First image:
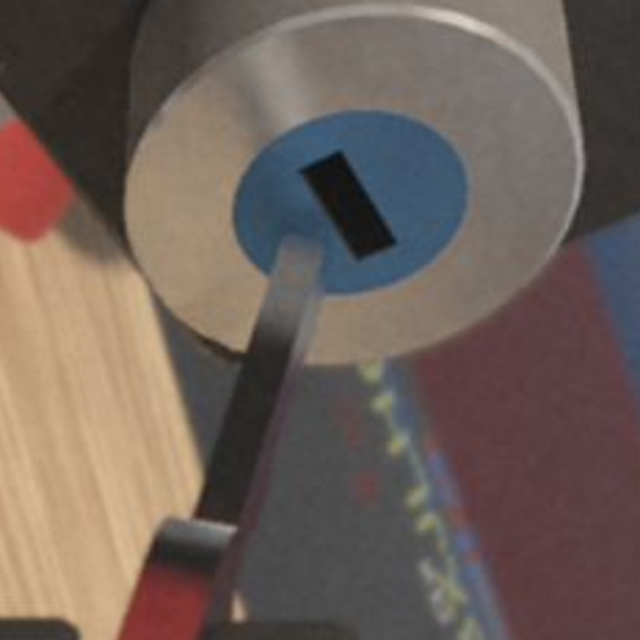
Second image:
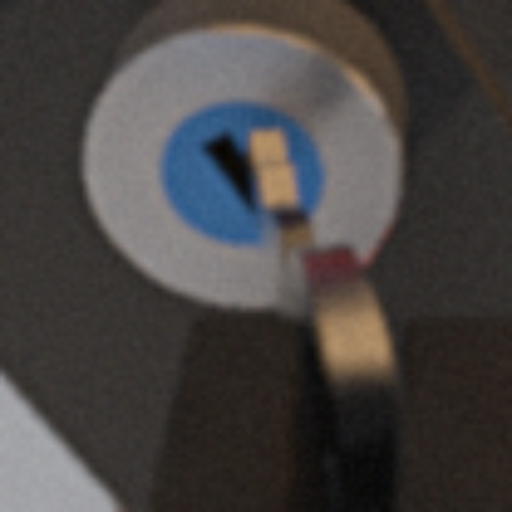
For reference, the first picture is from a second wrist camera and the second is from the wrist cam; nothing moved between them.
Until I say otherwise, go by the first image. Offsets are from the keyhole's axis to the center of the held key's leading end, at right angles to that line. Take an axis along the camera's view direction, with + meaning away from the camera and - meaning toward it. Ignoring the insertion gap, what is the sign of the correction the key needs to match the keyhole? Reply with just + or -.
-
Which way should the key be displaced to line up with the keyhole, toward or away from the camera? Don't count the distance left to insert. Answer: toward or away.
toward
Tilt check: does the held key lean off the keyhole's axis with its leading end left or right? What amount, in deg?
right, 13°
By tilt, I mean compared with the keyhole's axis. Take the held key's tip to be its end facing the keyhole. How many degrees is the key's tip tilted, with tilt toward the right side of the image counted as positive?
13°
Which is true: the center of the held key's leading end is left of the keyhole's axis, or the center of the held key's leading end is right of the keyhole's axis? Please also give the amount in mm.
left, 2.4 mm
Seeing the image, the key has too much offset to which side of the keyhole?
The left
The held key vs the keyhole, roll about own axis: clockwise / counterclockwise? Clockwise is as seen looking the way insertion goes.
clockwise
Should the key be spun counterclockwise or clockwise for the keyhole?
Counterclockwise
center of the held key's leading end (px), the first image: (310, 254)
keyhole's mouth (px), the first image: (348, 207)
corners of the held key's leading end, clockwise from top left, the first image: (291, 235), (333, 242), (329, 272), (288, 266)
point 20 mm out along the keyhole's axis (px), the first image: (360, 453)
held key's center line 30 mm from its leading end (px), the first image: (191, 629)
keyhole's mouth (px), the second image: (241, 175)
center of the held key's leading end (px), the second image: (262, 157)
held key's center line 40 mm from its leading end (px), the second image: (351, 445)
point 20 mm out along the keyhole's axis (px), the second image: (211, 301)
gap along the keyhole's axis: 1.4 mm
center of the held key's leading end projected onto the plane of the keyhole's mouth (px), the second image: (264, 150)
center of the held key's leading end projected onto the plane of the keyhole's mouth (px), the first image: (310, 238)
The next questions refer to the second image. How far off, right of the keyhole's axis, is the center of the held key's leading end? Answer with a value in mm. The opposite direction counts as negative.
1.4
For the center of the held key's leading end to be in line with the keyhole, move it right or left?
left
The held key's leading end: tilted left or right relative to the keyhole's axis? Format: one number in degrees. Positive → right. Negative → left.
-13
